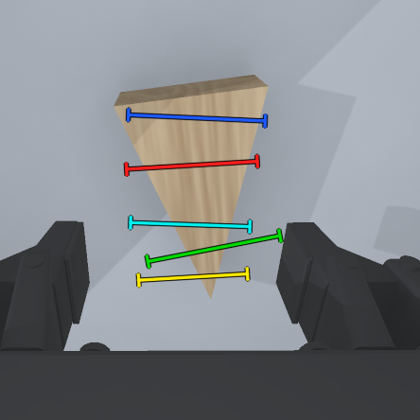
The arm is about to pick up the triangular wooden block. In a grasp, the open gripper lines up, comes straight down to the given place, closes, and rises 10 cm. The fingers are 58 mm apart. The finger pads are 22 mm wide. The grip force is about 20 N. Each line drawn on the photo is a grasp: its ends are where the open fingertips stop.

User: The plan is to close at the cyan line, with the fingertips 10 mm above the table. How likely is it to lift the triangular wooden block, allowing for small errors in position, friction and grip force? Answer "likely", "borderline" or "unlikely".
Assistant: likely
